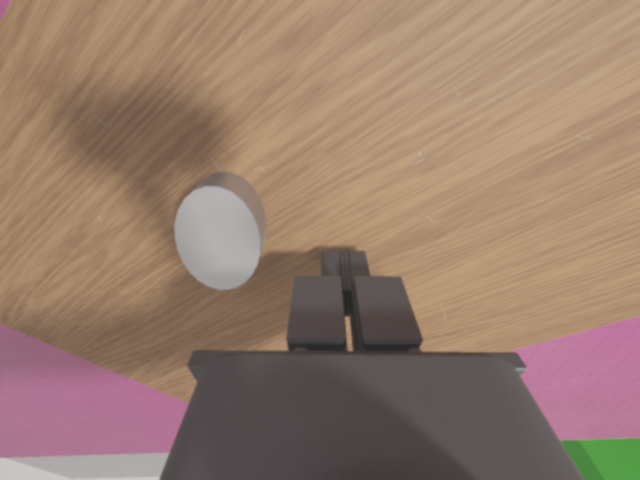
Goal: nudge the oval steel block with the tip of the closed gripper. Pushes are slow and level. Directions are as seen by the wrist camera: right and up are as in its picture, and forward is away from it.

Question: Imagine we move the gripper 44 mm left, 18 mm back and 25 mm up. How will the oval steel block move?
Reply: It slides, and turns counterclockwise by about 30° (seen from above).
